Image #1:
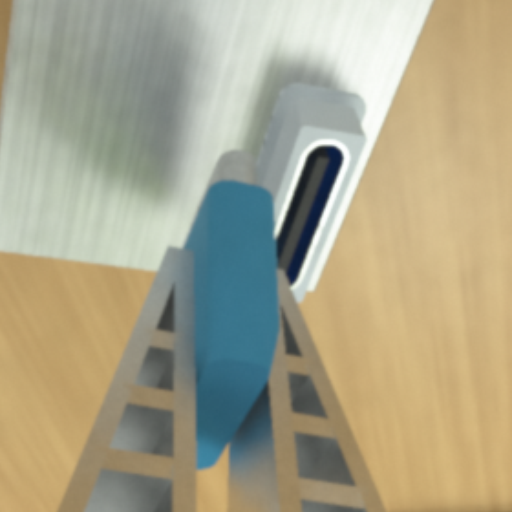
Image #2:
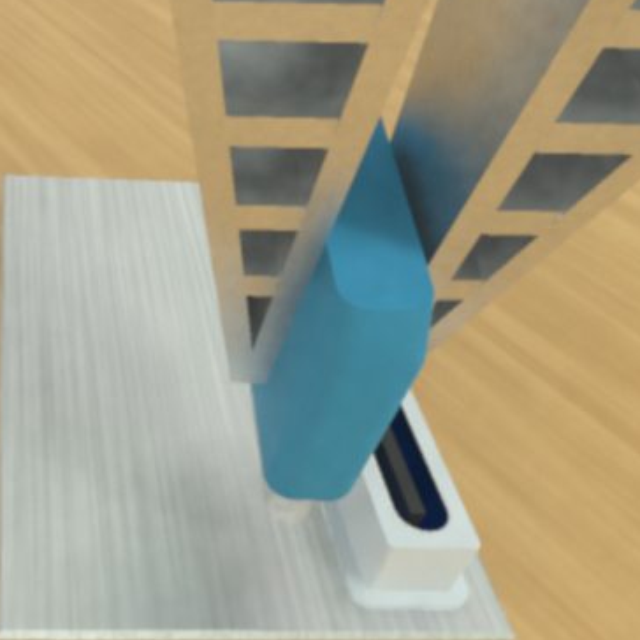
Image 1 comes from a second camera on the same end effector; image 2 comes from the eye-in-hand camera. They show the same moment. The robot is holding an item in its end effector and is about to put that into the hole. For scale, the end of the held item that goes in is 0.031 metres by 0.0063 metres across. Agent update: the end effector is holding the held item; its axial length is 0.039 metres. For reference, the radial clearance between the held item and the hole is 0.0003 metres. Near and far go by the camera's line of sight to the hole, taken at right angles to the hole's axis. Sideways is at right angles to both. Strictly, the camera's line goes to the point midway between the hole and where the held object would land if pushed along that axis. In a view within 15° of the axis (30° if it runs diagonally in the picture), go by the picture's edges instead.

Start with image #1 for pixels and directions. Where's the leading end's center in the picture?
(213, 217)
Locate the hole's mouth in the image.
(301, 221)
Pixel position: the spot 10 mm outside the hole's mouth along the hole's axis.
(312, 257)
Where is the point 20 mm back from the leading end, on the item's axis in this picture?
(212, 312)
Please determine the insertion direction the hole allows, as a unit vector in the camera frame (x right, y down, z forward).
[-0.11, -0.65, 0.75]
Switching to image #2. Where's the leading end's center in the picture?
(276, 415)
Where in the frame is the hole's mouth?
(389, 434)
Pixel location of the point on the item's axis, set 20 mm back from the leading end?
(313, 319)
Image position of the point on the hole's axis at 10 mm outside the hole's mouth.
(415, 380)
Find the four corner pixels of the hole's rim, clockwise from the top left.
(334, 354), (380, 355), (456, 530), (401, 529)
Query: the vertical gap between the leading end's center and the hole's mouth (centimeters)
0.30
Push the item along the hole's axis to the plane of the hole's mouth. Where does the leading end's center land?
(271, 430)
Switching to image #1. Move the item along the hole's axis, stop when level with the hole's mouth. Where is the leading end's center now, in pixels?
(211, 206)
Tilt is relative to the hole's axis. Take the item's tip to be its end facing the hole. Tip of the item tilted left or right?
Right
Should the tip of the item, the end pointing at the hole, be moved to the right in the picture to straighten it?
No
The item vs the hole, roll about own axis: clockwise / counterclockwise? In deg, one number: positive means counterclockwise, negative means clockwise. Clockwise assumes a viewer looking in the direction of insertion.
-3
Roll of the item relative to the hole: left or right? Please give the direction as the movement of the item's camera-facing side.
Right
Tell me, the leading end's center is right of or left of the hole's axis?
Left
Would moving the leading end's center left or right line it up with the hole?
Right
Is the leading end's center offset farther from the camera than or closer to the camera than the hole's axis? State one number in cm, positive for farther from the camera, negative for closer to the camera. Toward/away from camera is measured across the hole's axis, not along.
-0.73
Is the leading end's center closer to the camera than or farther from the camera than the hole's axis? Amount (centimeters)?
0.73 cm closer
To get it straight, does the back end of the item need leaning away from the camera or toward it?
Toward the camera
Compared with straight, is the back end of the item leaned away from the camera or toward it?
Away from the camera
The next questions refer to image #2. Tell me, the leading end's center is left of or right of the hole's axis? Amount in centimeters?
1.41 cm left
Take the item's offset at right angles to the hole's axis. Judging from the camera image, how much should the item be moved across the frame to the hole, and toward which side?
14.1 mm toward the right
